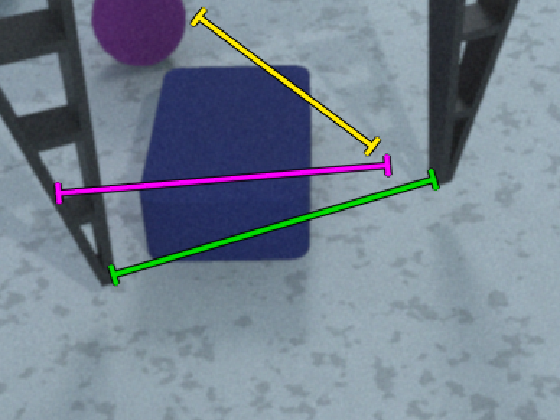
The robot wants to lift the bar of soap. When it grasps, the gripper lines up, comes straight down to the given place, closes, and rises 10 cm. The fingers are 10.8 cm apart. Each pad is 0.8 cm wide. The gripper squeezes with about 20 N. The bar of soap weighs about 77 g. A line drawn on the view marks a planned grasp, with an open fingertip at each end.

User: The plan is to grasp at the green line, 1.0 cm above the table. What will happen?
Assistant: It slips out as the fingers close.
